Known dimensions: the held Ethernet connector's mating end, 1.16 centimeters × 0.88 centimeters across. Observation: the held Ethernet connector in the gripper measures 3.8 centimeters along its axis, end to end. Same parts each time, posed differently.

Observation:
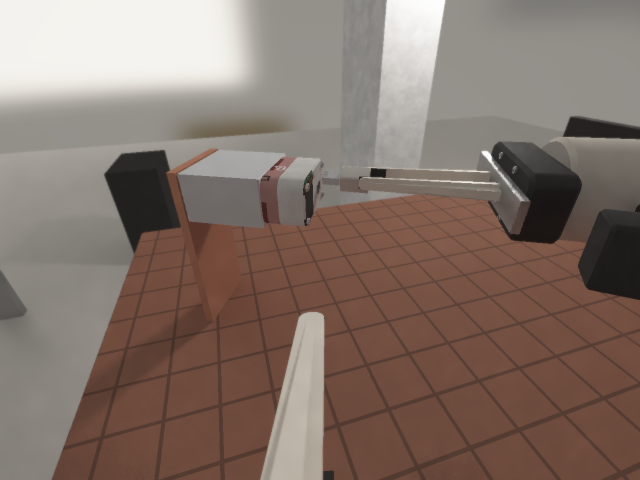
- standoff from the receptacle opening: 0.0029 m

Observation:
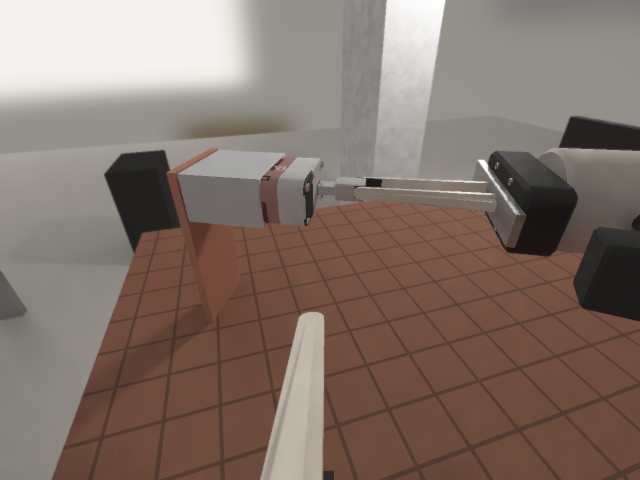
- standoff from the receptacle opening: 0.0001 m

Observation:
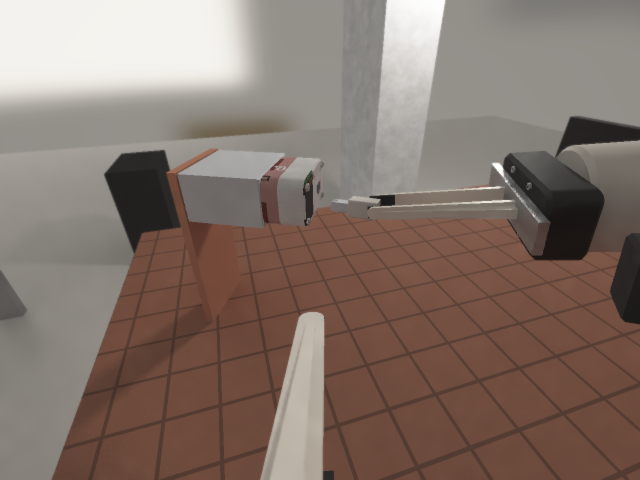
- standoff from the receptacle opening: 0.0126 m

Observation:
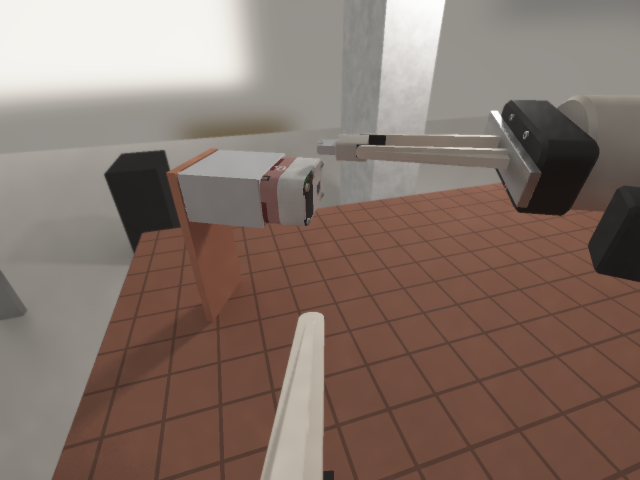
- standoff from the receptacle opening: 0.0001 m

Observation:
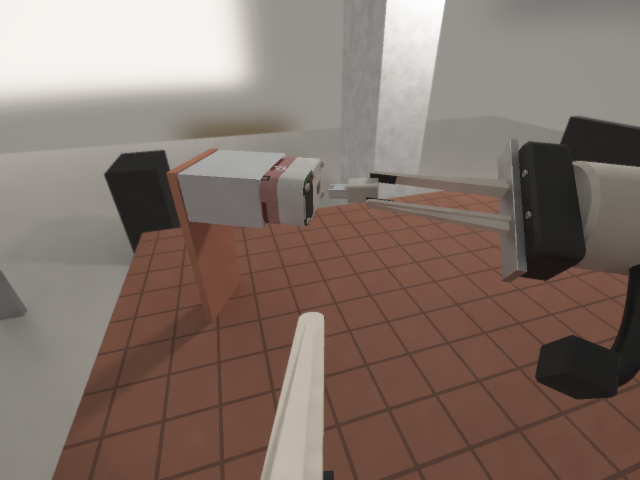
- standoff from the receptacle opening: 0.0108 m

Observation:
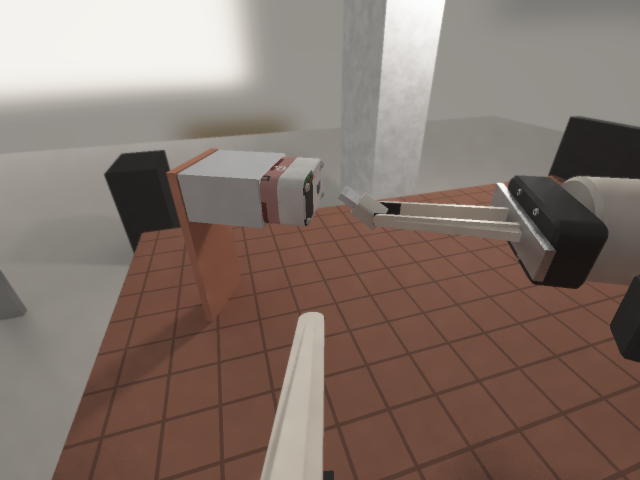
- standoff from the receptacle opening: 0.0208 m

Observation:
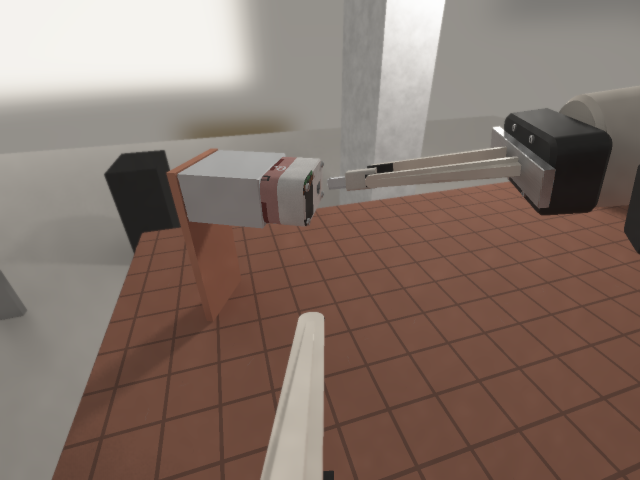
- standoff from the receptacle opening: 0.0093 m

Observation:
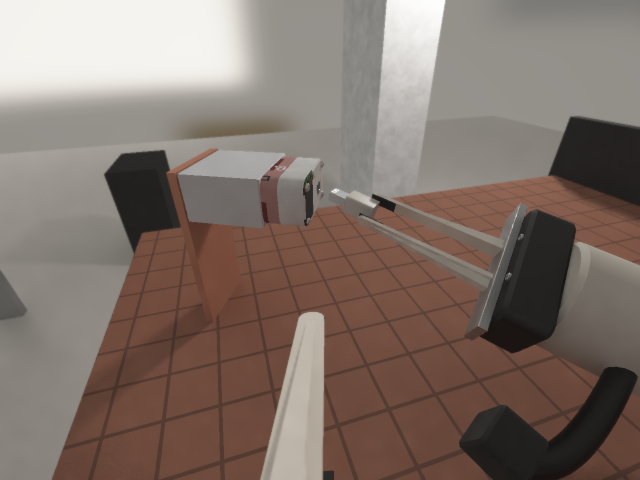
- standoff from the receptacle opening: 0.0118 m
